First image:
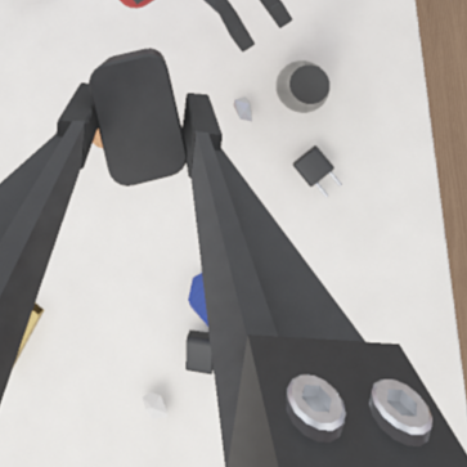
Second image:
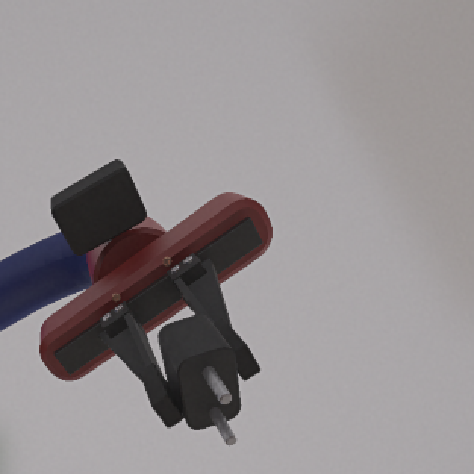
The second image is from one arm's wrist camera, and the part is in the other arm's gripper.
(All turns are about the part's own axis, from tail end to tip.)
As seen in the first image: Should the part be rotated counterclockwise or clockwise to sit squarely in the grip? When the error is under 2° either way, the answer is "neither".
Clockwise
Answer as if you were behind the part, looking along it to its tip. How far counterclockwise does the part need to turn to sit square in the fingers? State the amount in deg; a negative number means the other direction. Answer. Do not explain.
-19
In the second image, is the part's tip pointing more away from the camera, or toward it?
Toward
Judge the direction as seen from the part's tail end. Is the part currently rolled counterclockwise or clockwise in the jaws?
Counterclockwise
